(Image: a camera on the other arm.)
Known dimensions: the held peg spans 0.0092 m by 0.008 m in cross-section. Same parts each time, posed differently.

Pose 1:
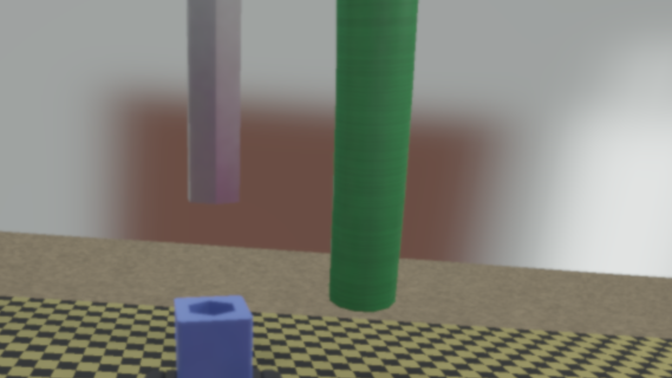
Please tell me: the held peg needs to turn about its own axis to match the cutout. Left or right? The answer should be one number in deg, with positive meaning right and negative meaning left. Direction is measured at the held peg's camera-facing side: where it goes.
1
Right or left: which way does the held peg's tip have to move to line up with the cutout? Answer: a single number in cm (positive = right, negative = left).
-0.06
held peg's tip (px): (213, 200)
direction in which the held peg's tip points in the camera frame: [0.00, 0.96, 0.26]
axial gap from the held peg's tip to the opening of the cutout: 2.00 cm

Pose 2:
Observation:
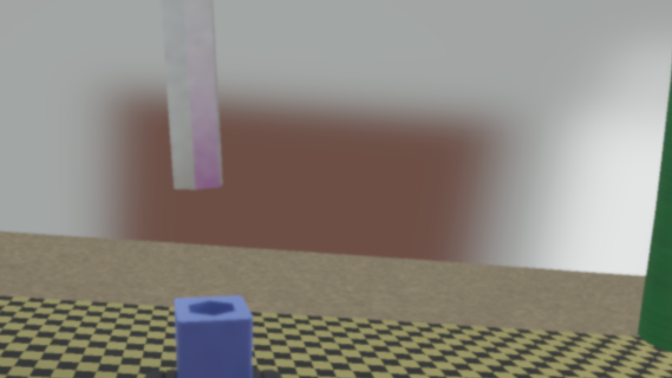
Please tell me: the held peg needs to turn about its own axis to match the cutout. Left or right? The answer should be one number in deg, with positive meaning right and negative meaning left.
12
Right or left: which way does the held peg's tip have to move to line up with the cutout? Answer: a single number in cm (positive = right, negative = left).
0.19
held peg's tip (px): (198, 186)
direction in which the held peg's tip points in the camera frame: [0.05, 0.96, 0.27]
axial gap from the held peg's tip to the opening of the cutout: 2.16 cm

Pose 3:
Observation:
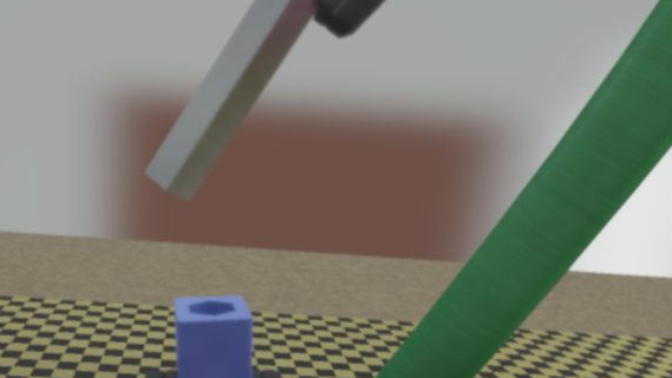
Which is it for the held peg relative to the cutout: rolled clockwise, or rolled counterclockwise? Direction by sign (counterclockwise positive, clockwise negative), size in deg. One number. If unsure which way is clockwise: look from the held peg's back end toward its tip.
-4
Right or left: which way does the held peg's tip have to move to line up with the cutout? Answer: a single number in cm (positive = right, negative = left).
0.68
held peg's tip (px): (168, 184)
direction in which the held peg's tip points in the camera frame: [-0.56, 0.78, 0.27]
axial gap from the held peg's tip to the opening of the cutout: 2.33 cm

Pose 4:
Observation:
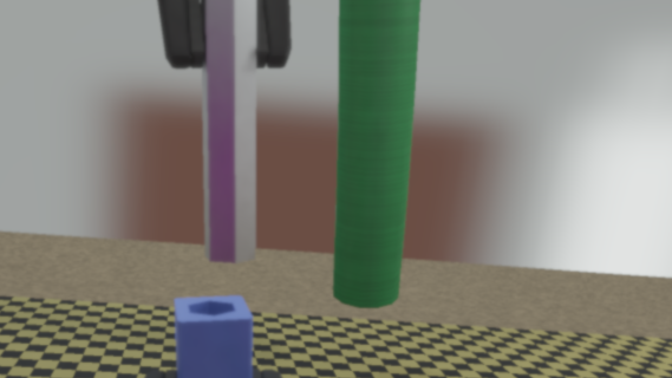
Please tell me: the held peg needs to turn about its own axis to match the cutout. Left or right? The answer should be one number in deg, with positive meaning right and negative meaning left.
-5
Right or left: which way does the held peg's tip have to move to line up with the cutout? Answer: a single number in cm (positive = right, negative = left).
-0.33
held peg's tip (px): (229, 257)
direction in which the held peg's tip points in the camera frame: [0.01, 0.96, 0.27]
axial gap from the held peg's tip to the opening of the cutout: 0.95 cm

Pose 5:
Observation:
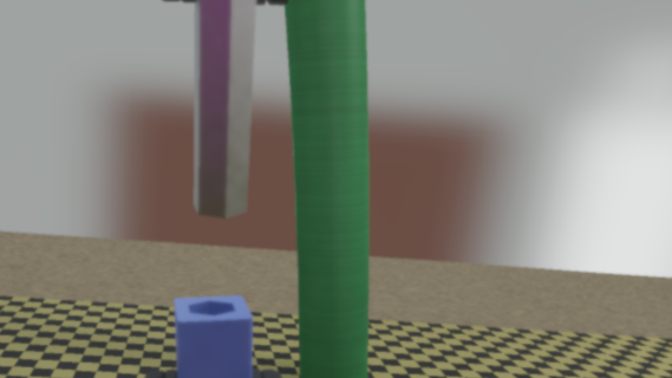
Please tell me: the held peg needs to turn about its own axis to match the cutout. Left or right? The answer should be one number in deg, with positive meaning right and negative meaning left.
-5
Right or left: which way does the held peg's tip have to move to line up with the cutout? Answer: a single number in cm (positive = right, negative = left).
-0.17
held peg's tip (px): (220, 208)
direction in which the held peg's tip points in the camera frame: [-0.02, 0.89, 0.46]
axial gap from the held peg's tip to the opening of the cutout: 1.87 cm

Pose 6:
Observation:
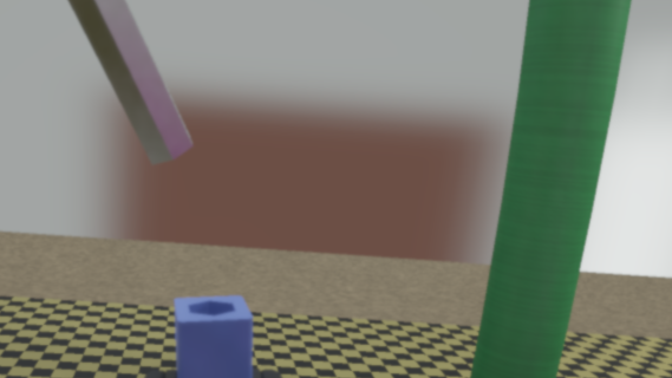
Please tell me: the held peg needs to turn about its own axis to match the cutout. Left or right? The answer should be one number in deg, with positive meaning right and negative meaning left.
2
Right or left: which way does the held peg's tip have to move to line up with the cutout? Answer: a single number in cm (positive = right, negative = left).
0.66
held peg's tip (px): (171, 151)
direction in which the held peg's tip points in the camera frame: [0.39, 0.77, 0.51]
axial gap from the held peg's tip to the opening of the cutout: 2.73 cm

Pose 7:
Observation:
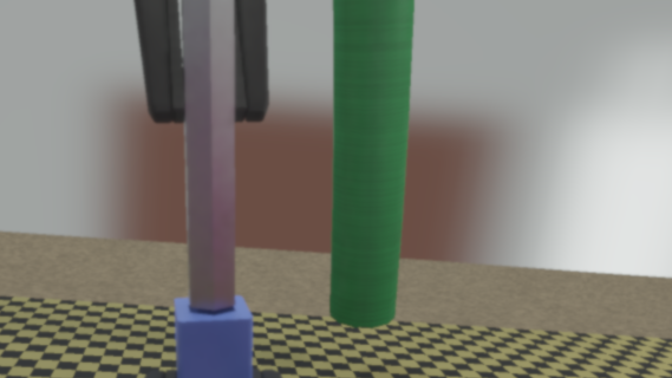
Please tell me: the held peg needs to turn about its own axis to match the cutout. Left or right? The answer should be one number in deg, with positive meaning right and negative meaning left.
0
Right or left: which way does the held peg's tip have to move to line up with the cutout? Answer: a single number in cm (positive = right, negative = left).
0.00
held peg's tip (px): (211, 302)
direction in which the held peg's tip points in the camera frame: [0.01, 0.96, 0.27]
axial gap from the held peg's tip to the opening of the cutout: 0.10 cm

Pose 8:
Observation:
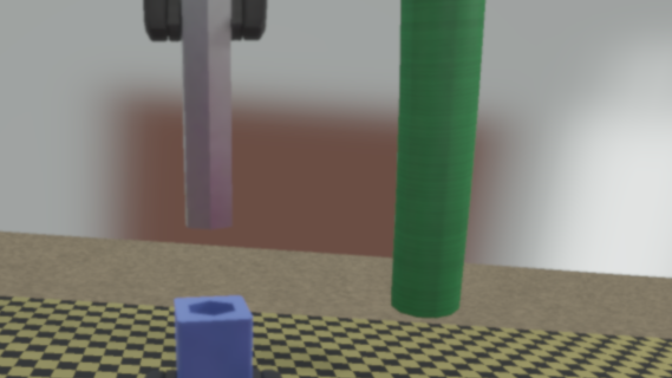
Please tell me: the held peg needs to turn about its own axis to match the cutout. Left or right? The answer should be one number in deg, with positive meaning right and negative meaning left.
0
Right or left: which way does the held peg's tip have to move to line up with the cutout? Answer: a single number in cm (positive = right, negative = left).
0.03
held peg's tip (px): (208, 225)
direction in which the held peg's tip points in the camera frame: [0.01, 0.96, 0.27]
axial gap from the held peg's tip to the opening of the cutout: 1.43 cm
